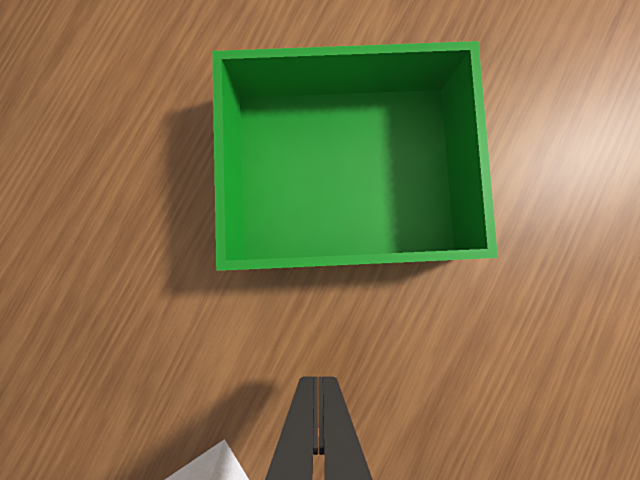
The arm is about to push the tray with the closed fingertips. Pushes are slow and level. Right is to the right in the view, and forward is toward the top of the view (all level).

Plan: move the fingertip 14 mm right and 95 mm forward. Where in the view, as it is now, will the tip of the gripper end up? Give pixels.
(349, 165)

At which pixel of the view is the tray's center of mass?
(346, 168)

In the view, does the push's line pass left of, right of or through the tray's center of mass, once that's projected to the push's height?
Through it

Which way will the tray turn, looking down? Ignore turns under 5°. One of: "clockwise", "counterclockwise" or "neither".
neither
